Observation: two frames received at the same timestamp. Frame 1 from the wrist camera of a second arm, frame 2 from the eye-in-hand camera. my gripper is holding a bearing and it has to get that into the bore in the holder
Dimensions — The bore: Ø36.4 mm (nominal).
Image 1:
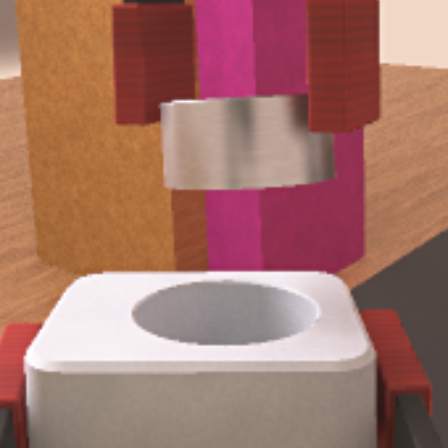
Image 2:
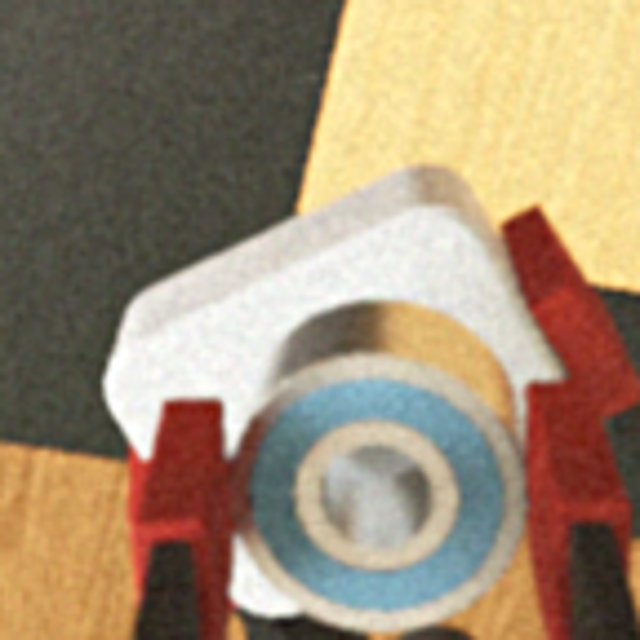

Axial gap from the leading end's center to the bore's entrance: 23.7 mm
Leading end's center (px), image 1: (249, 180)
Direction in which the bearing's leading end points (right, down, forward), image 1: [0.06, 1.00, -0.05]
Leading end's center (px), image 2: (383, 426)
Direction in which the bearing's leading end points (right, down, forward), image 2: [0.08, -0.17, 0.98]
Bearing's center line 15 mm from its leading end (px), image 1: (244, 109)
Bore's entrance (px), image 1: (225, 309)
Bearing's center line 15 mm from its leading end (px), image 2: (377, 486)
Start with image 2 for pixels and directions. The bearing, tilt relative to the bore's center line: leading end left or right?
Right
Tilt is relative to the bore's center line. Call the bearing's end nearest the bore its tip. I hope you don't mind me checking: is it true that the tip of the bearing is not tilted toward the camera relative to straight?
Yes
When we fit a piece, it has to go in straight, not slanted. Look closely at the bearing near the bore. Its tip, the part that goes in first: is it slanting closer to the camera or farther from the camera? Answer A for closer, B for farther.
B
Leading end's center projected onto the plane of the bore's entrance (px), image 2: (378, 336)
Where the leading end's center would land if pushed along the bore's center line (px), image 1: (252, 291)
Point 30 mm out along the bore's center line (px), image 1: (221, 159)
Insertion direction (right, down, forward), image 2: [-0.01, -0.25, 0.97]
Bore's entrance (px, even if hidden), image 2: (378, 409)
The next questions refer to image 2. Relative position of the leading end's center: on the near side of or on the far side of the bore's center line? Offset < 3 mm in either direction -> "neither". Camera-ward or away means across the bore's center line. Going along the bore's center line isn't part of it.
Near side
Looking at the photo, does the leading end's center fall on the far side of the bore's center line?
No
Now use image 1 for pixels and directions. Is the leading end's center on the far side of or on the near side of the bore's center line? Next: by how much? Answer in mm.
Far side, 10.6 mm
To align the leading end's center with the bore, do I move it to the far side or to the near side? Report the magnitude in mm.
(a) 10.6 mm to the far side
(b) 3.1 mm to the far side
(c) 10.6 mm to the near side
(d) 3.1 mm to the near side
c
